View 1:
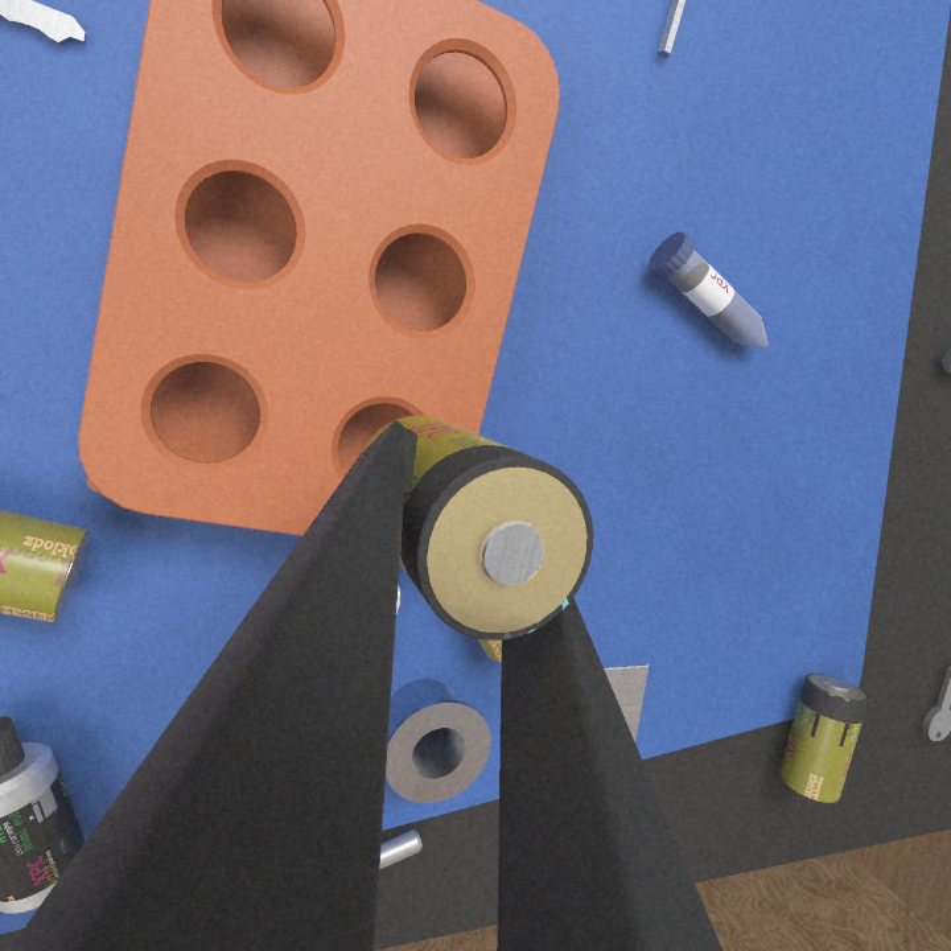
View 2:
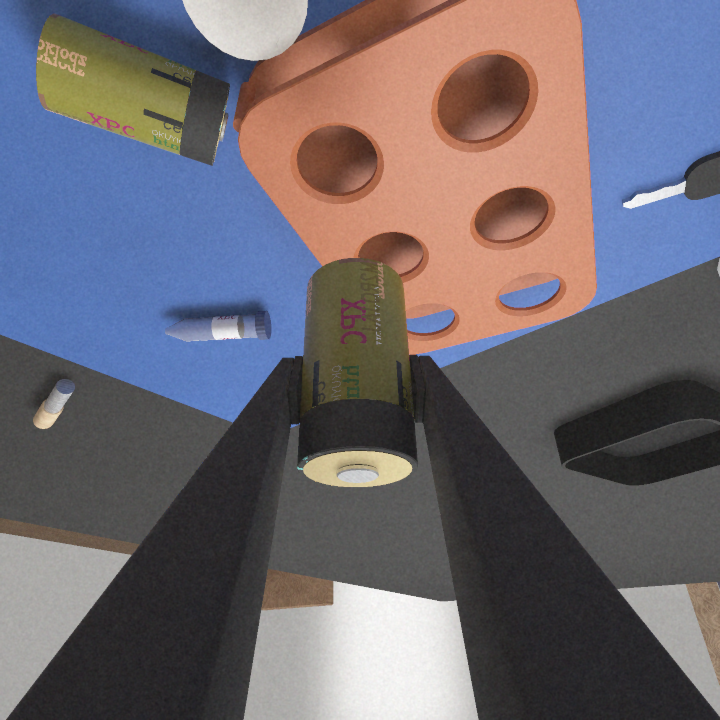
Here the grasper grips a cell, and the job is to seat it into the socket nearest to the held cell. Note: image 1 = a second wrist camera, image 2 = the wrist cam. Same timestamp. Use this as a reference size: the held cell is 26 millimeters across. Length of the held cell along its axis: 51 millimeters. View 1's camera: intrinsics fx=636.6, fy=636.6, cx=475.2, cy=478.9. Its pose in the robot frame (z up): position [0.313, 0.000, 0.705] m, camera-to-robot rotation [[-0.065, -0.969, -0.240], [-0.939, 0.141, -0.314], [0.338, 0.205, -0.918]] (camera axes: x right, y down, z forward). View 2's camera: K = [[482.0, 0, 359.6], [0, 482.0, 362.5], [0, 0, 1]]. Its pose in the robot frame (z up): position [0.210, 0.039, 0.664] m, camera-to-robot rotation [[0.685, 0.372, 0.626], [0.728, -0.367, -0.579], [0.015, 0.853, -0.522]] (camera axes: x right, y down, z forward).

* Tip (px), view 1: [416, 477]
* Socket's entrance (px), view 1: [385, 450]
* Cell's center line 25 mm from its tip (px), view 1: [453, 507]
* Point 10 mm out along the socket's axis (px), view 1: [392, 456]
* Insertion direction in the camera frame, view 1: [-0.34, -0.21, 0.92]
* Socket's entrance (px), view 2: [337, 166]
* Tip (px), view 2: [355, 290]
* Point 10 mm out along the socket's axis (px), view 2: [336, 186]
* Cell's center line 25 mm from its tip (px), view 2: [356, 370]
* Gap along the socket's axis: 52.7 mm
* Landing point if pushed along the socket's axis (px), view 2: [353, 165]
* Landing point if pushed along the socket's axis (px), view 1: [369, 439]
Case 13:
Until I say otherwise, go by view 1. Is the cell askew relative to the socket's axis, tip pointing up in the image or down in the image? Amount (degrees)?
0 degrees
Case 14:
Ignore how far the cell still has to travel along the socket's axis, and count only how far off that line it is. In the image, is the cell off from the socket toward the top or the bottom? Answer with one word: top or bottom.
top
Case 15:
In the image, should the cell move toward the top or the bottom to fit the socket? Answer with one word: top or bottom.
bottom
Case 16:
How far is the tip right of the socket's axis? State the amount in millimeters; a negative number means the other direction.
-4.4
